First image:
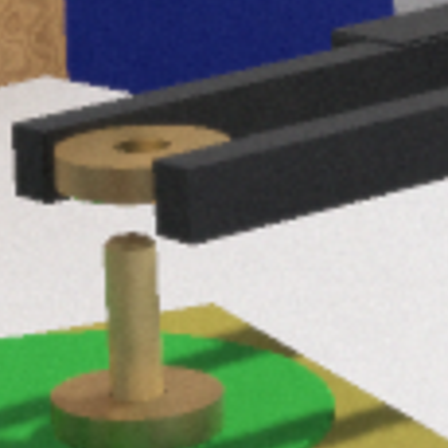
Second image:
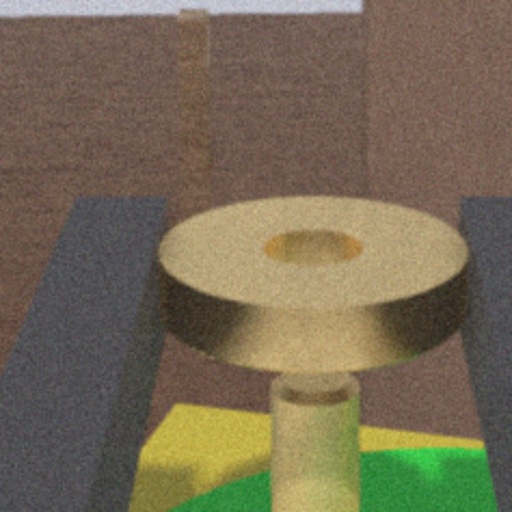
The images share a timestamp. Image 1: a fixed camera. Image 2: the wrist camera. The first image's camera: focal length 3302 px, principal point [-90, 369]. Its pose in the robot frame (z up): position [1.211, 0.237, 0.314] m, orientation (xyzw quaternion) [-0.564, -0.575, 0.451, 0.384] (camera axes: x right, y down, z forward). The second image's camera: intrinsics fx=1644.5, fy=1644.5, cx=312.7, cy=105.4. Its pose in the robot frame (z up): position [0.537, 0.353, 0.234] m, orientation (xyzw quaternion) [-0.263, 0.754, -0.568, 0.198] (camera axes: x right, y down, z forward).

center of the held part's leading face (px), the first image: [143, 182]
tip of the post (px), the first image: [129, 238]
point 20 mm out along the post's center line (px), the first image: [124, 128]
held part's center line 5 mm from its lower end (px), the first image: [142, 155]
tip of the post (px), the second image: [315, 377]
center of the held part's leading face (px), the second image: [313, 308]
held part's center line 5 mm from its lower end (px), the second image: [313, 263]
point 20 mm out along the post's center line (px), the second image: [315, 200]
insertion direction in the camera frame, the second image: [0.00, 0.96, 0.28]
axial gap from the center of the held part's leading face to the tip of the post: 9.5 mm
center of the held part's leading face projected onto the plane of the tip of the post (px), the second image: [313, 392]
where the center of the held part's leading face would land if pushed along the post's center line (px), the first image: [145, 234]
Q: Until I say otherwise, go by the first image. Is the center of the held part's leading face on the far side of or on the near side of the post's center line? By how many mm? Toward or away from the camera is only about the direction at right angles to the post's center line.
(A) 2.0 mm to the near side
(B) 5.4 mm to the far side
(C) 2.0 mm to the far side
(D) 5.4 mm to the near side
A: C
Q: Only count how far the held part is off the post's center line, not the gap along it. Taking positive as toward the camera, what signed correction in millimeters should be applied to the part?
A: +2.0 mm
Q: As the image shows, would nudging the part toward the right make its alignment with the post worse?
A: Yes
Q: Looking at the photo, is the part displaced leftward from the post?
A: No
